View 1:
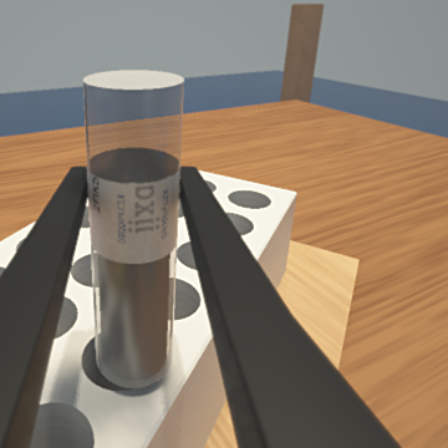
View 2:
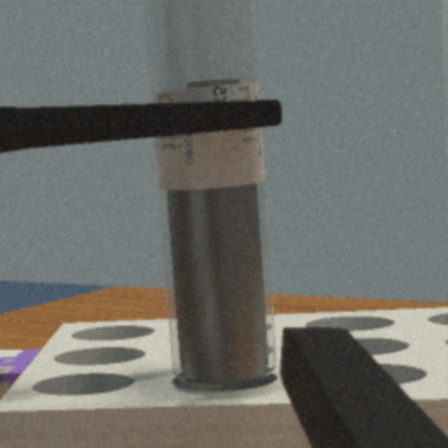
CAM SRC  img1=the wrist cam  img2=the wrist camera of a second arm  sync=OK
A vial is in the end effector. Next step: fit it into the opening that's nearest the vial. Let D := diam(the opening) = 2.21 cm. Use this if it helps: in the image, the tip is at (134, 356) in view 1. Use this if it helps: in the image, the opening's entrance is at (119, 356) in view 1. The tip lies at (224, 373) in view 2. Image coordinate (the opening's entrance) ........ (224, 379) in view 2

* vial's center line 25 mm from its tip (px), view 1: (134, 283)
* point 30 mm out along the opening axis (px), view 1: (118, 268)
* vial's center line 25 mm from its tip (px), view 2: (216, 253)
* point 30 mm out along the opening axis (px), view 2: (216, 237)
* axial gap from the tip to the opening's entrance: 2 mm
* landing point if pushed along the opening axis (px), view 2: (225, 384)
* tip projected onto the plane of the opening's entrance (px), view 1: (134, 363)
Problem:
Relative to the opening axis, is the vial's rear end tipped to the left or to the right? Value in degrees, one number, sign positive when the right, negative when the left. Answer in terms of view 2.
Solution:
-1
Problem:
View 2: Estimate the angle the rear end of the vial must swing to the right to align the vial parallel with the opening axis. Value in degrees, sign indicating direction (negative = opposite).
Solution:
+1
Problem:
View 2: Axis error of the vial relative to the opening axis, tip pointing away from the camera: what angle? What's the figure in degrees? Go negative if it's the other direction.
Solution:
+1
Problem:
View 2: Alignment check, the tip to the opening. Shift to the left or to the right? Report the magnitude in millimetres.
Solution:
0 mm
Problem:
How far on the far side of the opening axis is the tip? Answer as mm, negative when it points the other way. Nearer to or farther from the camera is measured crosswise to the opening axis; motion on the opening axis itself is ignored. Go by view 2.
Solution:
-5
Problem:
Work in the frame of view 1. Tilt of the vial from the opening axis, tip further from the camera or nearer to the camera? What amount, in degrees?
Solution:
1° further
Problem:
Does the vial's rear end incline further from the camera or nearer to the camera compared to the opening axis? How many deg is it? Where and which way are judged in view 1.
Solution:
1° nearer
